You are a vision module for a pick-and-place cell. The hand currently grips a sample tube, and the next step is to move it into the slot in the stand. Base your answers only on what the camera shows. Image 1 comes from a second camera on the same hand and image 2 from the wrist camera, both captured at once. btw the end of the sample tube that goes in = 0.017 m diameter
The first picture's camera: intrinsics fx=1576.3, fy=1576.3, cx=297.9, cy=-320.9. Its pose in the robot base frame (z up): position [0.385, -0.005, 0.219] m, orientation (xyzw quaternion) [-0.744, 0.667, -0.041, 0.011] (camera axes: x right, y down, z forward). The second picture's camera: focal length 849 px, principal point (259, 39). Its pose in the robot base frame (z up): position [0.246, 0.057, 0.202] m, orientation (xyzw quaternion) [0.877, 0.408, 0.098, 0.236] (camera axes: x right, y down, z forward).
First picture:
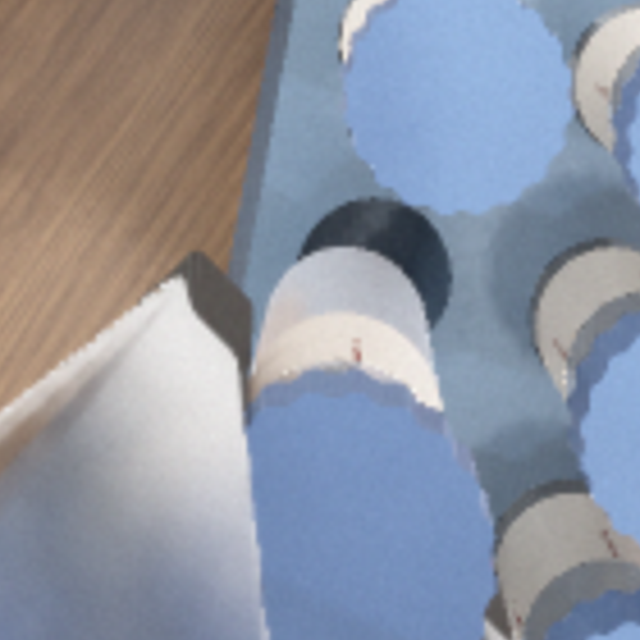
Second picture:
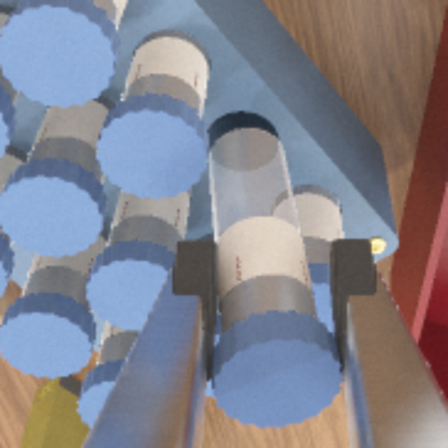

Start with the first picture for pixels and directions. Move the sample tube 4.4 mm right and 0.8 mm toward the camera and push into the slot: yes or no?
No. Tilt the sample tube's back end 3° right and 6° away from the camera, pivoting on its tip. Then make that move, and slide it straight in.
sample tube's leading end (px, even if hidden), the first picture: (345, 329)
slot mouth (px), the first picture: (373, 277)
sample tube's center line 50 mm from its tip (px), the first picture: (339, 501)
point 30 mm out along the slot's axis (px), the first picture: (403, 376)
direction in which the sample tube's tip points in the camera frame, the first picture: [0.04, 0.15, 0.99]
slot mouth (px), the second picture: (242, 141)
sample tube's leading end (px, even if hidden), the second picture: (246, 156)
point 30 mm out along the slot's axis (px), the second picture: (236, 228)
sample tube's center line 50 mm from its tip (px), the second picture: (270, 332)
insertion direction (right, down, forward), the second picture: [0.02, -0.49, 0.87]
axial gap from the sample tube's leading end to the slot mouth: 11.2 mm
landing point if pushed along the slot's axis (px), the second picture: (247, 127)
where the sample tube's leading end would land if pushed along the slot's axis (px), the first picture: (338, 295)
